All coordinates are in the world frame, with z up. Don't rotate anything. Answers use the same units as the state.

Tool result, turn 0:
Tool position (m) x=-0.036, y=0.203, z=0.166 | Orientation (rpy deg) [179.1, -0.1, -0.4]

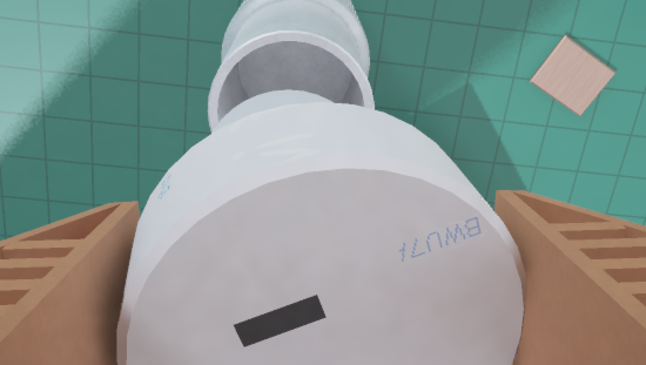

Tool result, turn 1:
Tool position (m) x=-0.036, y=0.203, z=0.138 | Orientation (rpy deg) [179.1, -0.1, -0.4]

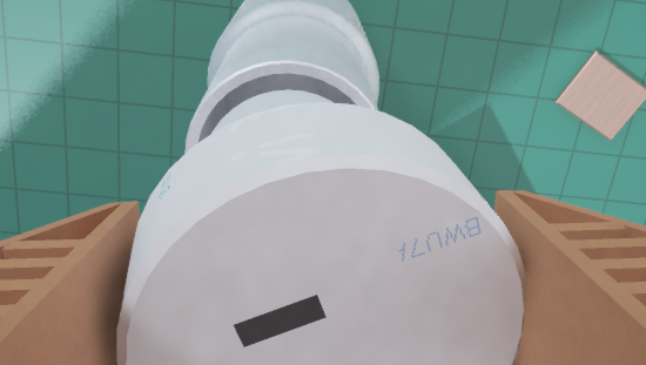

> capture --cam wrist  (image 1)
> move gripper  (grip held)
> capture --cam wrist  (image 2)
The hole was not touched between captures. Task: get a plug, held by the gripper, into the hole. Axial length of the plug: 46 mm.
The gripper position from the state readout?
x=-0.036, y=0.203, z=0.138
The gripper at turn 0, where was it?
x=-0.036, y=0.203, z=0.166
